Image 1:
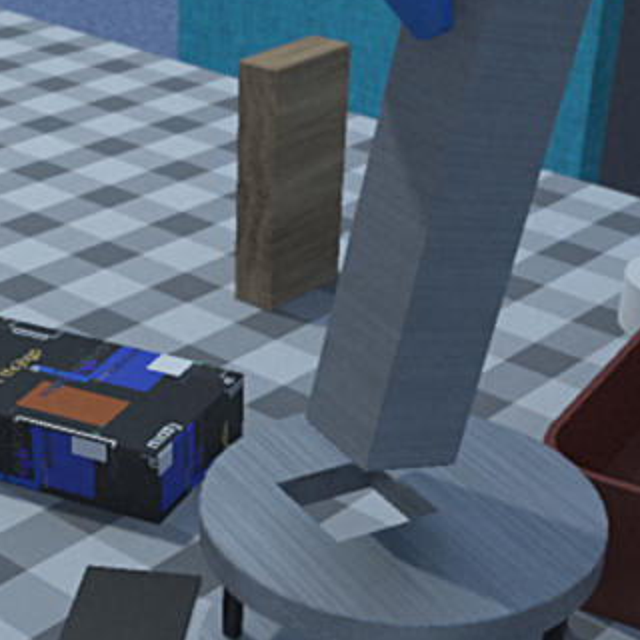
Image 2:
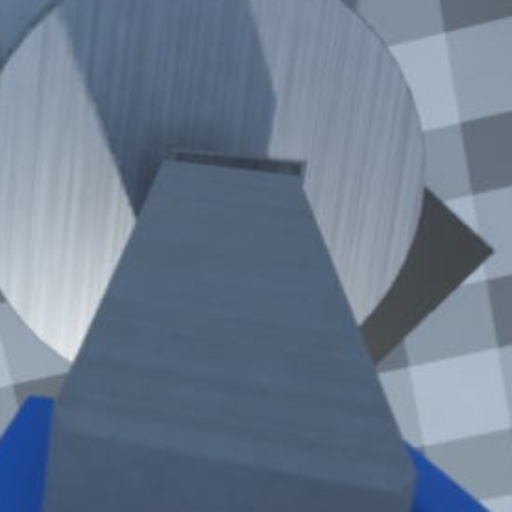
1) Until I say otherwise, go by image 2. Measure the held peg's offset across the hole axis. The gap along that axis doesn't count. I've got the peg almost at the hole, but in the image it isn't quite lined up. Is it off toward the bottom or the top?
top

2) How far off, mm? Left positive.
4.3 mm

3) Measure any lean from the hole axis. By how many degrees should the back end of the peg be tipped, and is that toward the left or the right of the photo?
12°, toward the right.

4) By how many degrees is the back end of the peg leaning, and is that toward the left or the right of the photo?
12°, toward the left.
